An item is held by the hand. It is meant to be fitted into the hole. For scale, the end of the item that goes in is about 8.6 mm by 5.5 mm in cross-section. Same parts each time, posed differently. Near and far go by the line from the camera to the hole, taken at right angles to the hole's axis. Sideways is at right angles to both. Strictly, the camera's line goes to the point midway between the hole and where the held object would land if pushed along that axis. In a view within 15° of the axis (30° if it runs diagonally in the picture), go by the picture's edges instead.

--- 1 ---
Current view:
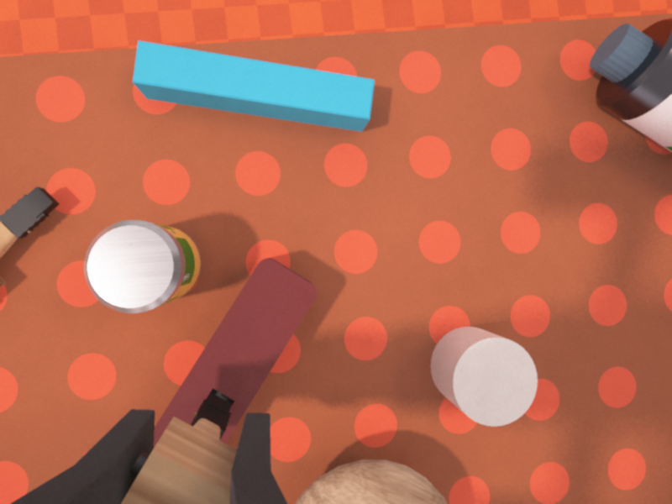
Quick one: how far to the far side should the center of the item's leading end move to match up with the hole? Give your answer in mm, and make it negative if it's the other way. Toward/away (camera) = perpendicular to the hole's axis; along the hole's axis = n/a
0.1
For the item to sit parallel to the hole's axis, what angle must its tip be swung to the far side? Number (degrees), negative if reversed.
5
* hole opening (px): (219, 402)
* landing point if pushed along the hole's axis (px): (219, 401)

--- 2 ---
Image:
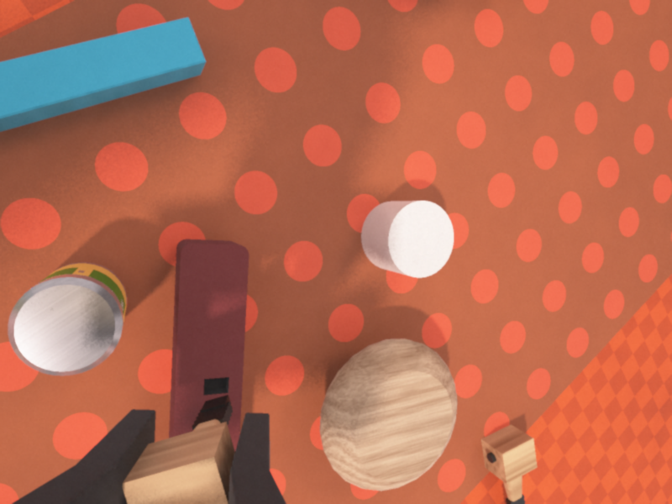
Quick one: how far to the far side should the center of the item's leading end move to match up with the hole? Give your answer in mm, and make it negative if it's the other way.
-2.2
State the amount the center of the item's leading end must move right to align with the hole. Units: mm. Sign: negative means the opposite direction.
1.4
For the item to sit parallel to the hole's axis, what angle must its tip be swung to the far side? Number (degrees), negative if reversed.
-7
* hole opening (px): (216, 386)
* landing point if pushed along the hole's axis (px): (214, 392)

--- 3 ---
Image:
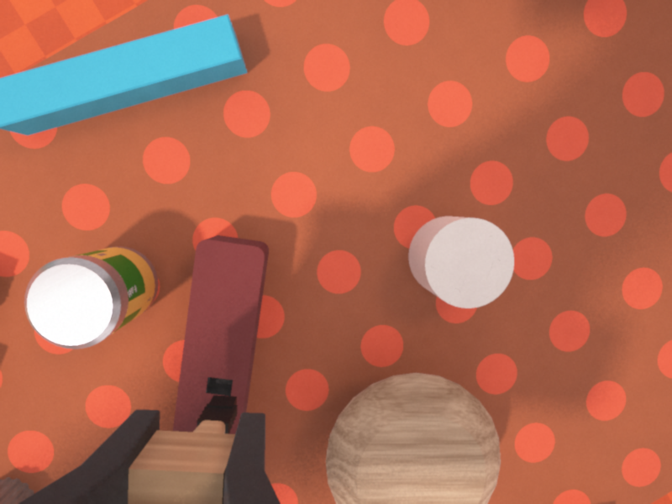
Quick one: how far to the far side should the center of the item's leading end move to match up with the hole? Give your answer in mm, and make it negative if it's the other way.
-1.4
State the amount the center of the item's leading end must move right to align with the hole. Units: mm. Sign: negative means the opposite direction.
-4.4
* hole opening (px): (219, 386)
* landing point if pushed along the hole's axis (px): (228, 393)
